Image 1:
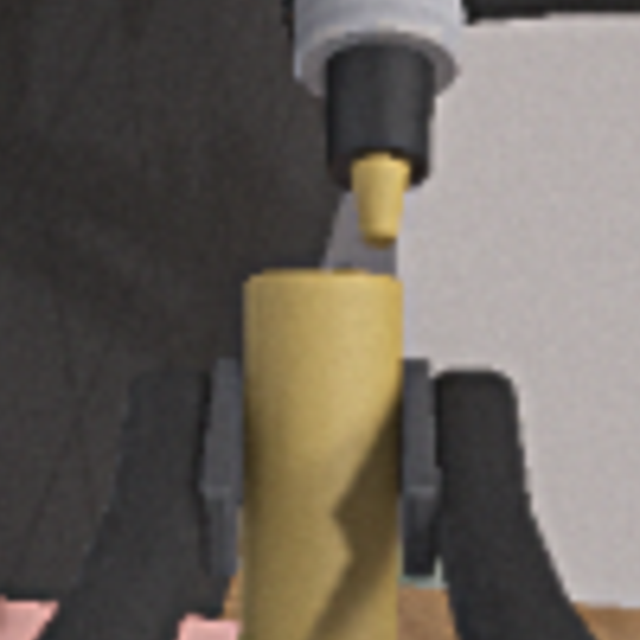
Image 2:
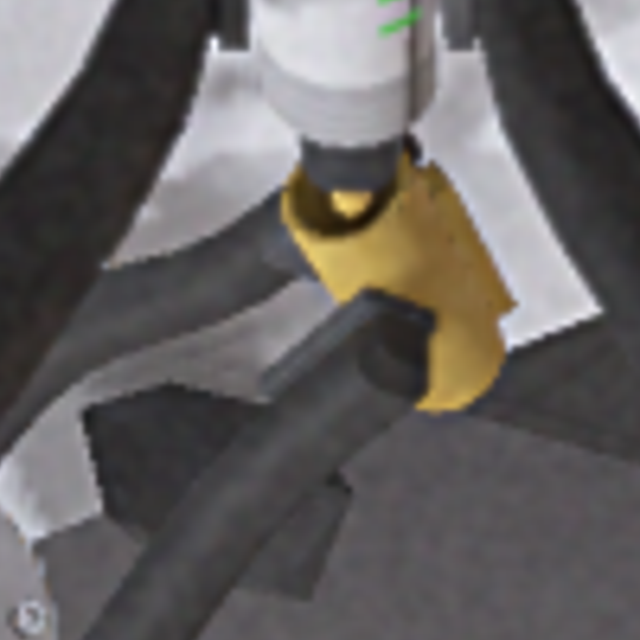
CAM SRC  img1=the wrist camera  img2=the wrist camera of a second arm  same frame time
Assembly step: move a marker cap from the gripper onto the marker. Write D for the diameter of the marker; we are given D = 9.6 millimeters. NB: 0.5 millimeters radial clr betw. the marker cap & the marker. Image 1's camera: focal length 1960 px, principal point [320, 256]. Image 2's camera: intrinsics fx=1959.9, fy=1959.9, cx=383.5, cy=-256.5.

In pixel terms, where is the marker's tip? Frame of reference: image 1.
[379, 240]
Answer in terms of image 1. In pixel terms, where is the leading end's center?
[325, 279]
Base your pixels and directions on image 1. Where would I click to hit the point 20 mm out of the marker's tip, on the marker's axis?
[381, 475]
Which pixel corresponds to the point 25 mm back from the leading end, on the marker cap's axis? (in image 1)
[318, 597]
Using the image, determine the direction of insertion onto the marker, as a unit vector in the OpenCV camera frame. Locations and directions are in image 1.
[0.01, -0.90, 0.44]
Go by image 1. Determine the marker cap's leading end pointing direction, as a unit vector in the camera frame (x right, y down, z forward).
[0.02, -0.99, 0.12]
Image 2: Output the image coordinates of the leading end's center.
[345, 185]
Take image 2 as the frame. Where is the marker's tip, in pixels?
[351, 199]
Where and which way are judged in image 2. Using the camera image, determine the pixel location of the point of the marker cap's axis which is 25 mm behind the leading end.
[430, 329]
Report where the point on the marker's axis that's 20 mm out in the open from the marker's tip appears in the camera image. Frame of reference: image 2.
[354, 331]
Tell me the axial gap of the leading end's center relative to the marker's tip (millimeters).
4 mm
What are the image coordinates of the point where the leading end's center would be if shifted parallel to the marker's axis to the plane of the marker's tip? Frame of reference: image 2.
[344, 159]
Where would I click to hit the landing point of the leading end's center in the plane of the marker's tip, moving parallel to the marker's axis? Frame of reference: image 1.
[325, 237]
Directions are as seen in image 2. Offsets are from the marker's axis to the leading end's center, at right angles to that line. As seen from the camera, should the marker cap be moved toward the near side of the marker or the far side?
near
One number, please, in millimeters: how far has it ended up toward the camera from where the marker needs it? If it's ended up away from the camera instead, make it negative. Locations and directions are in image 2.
-4 mm
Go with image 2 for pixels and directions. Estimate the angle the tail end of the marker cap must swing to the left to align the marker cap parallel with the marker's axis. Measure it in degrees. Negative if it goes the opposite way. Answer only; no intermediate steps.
19
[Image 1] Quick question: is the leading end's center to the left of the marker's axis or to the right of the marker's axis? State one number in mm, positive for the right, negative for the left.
-4
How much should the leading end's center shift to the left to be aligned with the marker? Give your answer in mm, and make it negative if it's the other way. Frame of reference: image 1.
-4
